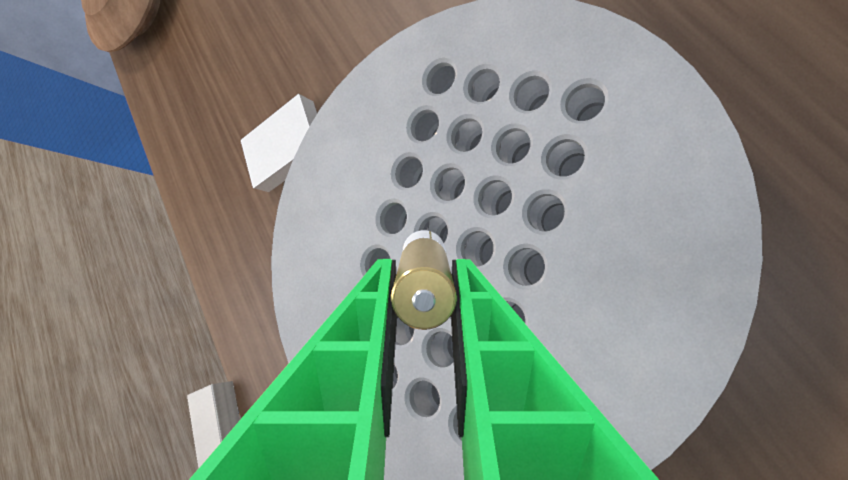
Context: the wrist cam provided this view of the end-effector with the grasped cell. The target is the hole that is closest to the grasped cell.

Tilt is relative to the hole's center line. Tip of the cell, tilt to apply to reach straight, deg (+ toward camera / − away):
33°
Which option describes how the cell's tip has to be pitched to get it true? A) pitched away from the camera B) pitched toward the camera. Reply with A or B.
B
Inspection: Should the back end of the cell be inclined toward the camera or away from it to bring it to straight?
The back end should be inclined 33° away from the camera.
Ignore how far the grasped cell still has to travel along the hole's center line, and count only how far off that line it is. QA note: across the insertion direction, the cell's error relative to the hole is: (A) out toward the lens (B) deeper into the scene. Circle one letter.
A
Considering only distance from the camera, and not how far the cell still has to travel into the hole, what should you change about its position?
Move it farther from the camera
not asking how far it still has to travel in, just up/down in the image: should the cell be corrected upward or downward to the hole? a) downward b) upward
b
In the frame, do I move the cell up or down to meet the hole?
up
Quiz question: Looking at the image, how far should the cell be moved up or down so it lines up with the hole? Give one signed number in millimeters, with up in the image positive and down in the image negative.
+4.0 mm
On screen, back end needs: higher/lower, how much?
Higher, 9°
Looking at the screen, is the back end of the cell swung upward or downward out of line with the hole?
downward
